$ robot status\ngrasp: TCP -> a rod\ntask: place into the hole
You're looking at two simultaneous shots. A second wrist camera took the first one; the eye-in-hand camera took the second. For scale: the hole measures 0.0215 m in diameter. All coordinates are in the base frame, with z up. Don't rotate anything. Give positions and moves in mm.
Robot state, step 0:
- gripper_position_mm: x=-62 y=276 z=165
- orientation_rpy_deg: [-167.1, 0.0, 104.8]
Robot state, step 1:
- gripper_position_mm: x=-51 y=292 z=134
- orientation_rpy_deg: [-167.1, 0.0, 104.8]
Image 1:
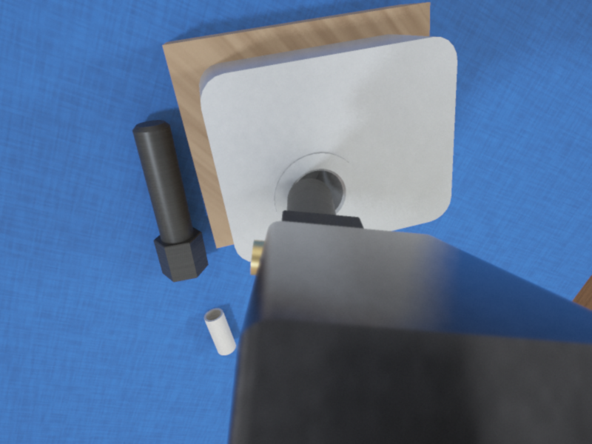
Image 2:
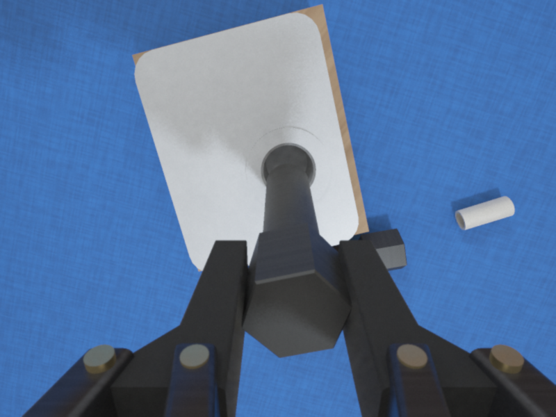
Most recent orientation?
[-167.1, 0.0, 104.8]
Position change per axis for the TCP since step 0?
x=11 y=16 z=-31
